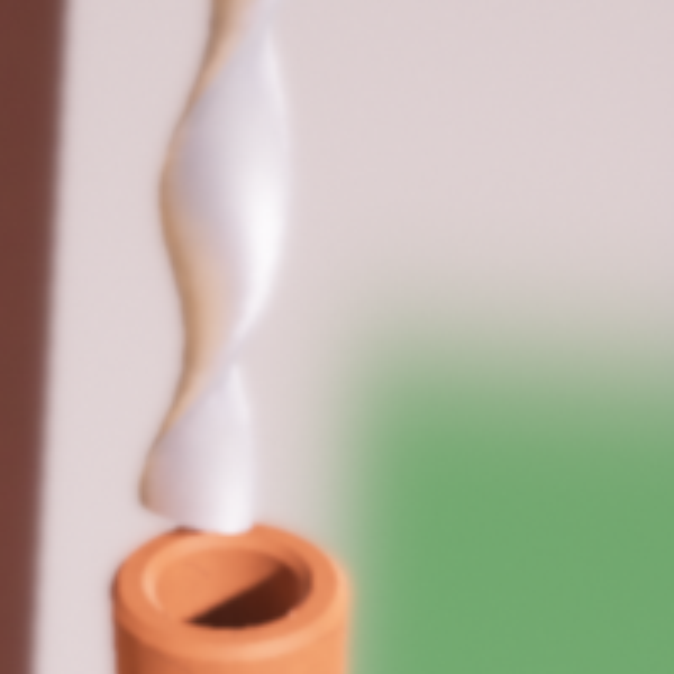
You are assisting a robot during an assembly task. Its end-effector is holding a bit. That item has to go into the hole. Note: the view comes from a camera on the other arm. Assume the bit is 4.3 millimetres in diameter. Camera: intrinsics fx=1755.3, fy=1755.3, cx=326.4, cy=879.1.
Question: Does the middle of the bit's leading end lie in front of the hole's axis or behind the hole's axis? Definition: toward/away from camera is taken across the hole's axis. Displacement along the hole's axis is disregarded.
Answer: behind
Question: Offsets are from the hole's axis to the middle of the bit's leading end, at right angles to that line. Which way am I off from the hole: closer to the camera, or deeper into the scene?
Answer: Deeper into the scene.
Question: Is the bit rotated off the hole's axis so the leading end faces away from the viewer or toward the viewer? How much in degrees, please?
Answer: toward, 1°
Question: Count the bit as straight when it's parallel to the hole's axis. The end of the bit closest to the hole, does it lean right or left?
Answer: It leans left.
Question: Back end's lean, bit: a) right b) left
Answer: a
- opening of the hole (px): (228, 579)
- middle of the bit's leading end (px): (194, 513)
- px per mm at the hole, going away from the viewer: 15.7
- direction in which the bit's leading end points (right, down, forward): [-0.13, 0.73, 0.67]
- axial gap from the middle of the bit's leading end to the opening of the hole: 1.8 mm
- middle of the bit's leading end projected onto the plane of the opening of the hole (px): (195, 554)
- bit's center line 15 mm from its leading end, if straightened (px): (184, 92)
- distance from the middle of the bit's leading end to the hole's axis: 2.0 mm
